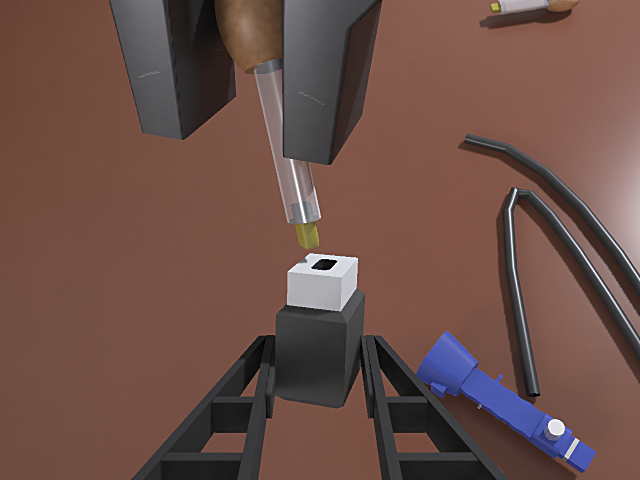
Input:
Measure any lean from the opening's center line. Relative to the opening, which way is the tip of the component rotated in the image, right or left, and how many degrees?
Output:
Right, 14 degrees
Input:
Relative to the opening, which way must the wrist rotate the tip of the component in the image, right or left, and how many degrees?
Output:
Left, 14 degrees
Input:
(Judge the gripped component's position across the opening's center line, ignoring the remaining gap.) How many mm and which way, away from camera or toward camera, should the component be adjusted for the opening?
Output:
3 mm toward the camera.
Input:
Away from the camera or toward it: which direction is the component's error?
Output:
Away from the camera.
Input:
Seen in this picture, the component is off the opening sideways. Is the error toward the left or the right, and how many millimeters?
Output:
Toward the left, 3 mm
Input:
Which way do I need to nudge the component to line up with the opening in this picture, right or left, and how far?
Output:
Right, 3 mm
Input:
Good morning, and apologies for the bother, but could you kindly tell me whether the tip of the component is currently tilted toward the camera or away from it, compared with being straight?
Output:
Toward
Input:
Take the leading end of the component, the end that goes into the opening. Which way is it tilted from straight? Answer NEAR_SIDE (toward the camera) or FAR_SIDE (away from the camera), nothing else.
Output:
NEAR_SIDE
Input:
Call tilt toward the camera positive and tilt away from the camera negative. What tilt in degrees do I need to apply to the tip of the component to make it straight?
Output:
-4°
